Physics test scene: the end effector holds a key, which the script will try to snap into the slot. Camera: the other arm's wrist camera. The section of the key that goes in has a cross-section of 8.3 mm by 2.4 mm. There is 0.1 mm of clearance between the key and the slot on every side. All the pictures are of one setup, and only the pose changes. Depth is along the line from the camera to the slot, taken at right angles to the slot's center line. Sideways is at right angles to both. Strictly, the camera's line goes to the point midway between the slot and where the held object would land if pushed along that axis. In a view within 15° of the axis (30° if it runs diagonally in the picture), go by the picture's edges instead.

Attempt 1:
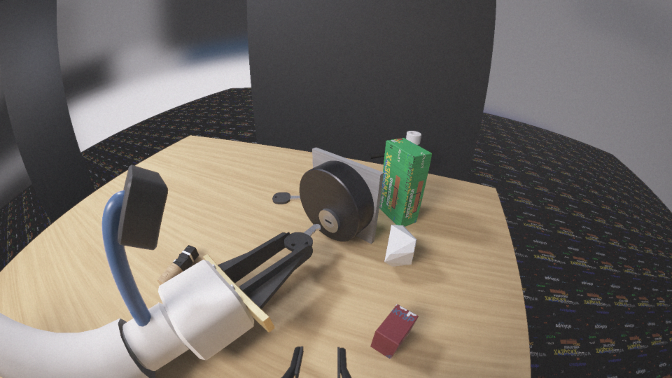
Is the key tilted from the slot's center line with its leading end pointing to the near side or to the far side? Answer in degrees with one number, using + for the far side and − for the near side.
11
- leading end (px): (319, 225)
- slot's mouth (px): (328, 221)
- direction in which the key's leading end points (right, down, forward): [0.51, -0.36, 0.78]

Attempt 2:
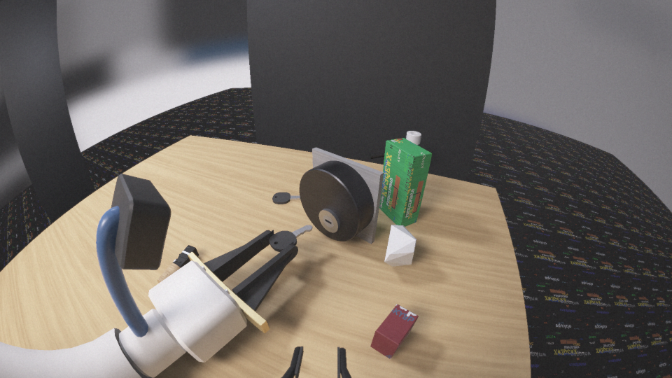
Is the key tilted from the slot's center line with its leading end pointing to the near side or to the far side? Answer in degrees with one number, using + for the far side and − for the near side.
-6
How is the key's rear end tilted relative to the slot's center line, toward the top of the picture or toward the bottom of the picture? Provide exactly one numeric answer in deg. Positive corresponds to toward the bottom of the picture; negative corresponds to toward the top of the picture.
-7
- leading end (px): (311, 226)
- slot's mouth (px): (328, 221)
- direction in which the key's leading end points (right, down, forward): [0.77, -0.34, 0.54]

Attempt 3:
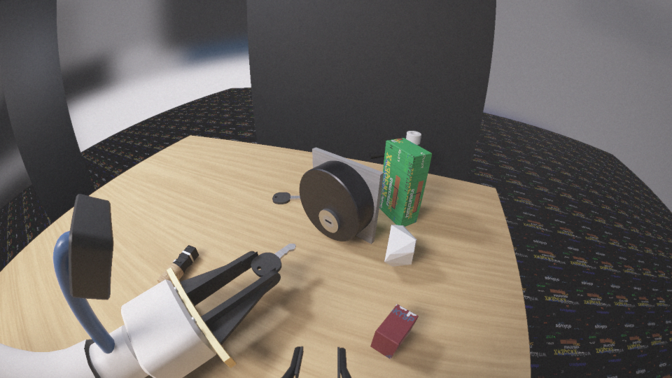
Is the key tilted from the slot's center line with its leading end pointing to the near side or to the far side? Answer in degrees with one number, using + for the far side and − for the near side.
0
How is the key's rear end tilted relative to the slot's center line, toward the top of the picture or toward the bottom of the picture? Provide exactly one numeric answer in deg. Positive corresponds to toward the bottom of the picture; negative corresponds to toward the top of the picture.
0
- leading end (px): (294, 245)
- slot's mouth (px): (328, 221)
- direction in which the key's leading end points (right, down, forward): [0.65, -0.40, 0.64]

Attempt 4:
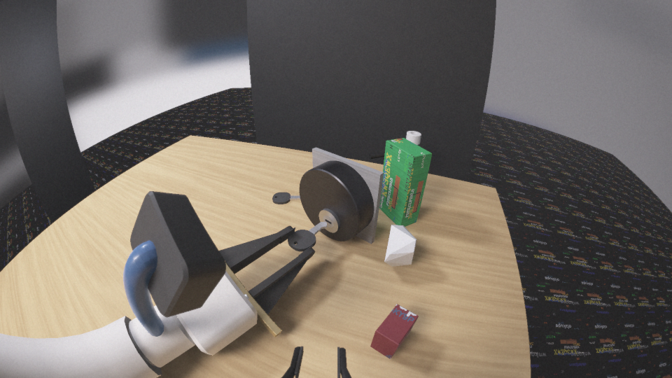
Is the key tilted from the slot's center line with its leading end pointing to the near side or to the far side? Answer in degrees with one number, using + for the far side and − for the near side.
0
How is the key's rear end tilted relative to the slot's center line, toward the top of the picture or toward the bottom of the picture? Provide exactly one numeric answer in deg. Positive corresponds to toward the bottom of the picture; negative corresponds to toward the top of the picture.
0
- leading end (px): (326, 223)
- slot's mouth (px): (328, 221)
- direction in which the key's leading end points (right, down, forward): [0.65, -0.40, 0.64]

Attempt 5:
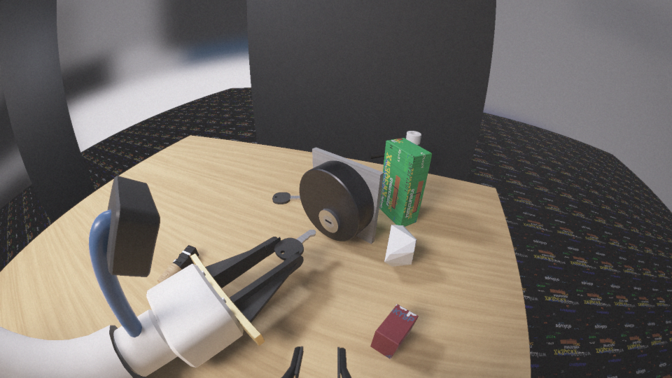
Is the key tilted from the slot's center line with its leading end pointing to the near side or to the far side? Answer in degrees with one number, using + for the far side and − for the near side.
0
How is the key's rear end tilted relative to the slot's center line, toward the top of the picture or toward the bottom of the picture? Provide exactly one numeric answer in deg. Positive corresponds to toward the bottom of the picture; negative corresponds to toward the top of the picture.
0
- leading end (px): (314, 231)
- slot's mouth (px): (328, 221)
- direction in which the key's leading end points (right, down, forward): [0.65, -0.40, 0.64]

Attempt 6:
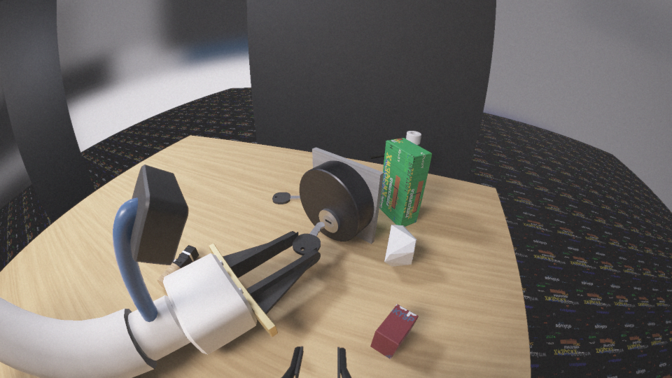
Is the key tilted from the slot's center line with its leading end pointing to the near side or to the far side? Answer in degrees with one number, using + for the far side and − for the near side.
10
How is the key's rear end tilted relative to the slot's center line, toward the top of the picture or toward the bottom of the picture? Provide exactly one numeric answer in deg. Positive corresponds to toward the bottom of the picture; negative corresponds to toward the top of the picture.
14
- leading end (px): (322, 222)
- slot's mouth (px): (328, 221)
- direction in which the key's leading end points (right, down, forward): [0.41, -0.51, 0.76]

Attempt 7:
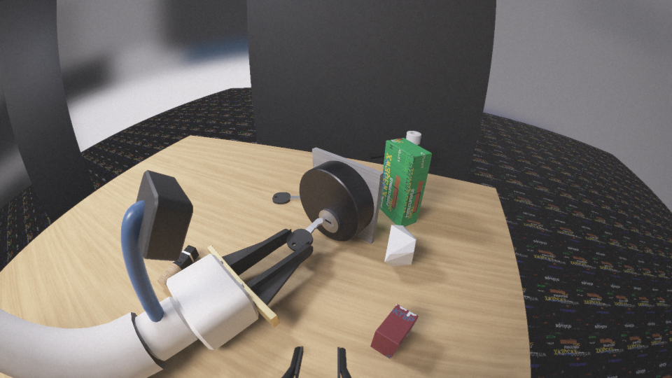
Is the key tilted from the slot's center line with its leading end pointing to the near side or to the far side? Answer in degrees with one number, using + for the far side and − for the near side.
-10
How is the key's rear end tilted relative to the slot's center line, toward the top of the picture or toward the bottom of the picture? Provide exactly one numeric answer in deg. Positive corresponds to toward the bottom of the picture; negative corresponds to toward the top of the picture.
7
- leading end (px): (322, 219)
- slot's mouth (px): (328, 221)
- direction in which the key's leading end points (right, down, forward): [0.65, -0.57, 0.51]

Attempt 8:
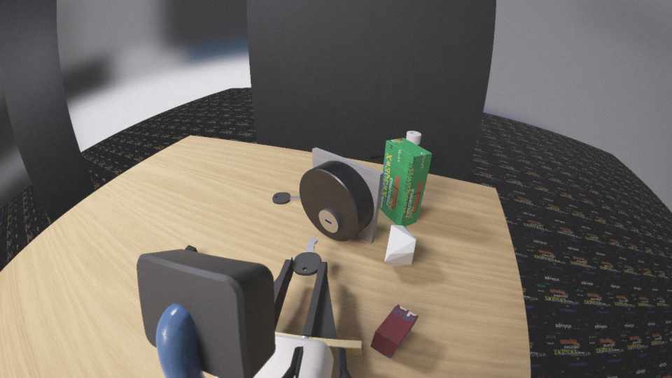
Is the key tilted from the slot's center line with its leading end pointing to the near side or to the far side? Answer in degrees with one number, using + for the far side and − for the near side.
22
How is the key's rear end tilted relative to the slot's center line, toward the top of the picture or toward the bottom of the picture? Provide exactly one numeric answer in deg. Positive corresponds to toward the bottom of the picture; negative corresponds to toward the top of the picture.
25
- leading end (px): (314, 237)
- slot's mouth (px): (328, 221)
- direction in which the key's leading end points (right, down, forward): [0.13, -0.53, 0.84]
